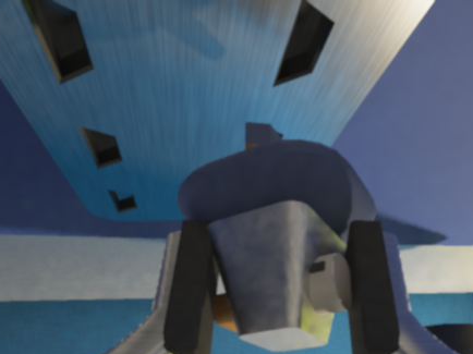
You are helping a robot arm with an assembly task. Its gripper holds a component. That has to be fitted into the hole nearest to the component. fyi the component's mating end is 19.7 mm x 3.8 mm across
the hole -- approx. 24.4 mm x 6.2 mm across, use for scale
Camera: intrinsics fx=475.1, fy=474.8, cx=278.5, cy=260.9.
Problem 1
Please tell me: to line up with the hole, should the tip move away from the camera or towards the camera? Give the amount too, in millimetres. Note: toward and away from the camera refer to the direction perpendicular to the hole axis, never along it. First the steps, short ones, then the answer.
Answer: Tip at (277, 145), hole at (304, 49)
Gap along the axis ≈ 14.4 mm
Pushed straight in, it lands at (270, 81)
Its miss has a component of 26.9 px away from the camera
Scale that way ≈ 2.83 px/mm
Offset = 26.9 / 2.83 = 9.5 mm
So: towards, 9.5 mm
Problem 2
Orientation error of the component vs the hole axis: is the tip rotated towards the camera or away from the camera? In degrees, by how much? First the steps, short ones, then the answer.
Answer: If it were straight, the component would be seen about 66° from end-on
It's seen about 53° from end-on
Its back end leans 66 - 53 = 13° towards the camera, so its tip points away from the camera
So: away, 13°
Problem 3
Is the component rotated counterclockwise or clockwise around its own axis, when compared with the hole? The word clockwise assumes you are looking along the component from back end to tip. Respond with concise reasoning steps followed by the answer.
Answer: Across its tip, its midline runs from (270, 147) to (285, 142)
Matched to the hole, that would run from (269, 144) to (286, 145)
So it's rolled about 38° counterclockwise
So: counterclockwise
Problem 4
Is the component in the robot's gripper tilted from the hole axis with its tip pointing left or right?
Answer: right
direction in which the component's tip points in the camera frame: [-0.03, -0.92, 0.40]
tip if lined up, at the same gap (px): (312, 119)
